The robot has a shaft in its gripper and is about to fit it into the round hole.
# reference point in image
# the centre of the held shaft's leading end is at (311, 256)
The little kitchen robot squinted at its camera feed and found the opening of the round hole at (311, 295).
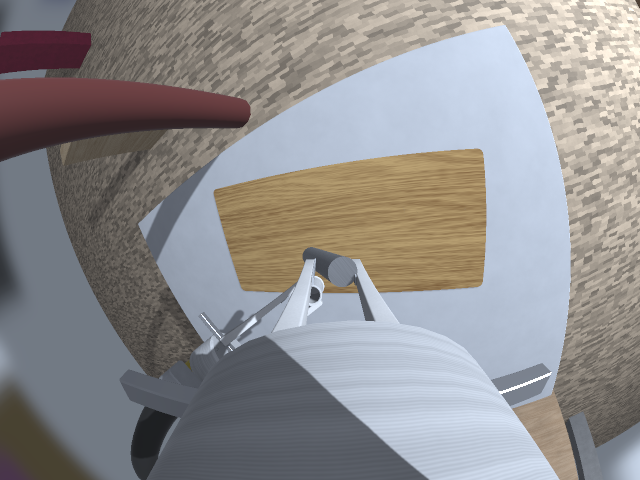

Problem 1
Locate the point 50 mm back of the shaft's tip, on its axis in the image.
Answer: (323, 262)
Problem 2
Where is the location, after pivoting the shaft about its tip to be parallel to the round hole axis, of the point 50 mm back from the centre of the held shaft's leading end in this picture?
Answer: (307, 262)
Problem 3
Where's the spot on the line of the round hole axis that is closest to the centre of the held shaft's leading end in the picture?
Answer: (310, 297)
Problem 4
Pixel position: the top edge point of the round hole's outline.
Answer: (311, 286)
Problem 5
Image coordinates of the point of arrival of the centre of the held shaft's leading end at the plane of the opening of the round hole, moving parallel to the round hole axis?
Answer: (312, 255)
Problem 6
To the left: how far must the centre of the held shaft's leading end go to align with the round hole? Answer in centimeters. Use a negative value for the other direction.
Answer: 0.11
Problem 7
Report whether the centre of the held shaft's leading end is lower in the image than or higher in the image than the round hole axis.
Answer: higher
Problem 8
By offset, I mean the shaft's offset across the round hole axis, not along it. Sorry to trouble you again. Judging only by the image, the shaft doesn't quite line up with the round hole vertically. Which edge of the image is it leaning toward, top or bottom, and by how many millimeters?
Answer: Top, 40.2 mm
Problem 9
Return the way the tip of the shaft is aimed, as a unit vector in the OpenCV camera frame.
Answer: [-0.22, -0.02, 0.98]
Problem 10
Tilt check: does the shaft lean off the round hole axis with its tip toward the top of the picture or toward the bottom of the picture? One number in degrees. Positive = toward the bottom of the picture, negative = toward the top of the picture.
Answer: 0
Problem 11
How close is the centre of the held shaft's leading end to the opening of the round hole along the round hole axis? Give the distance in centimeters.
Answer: Hard to tell when looking along the axis: about 0.00 to 1.40 cm. A side view would help.
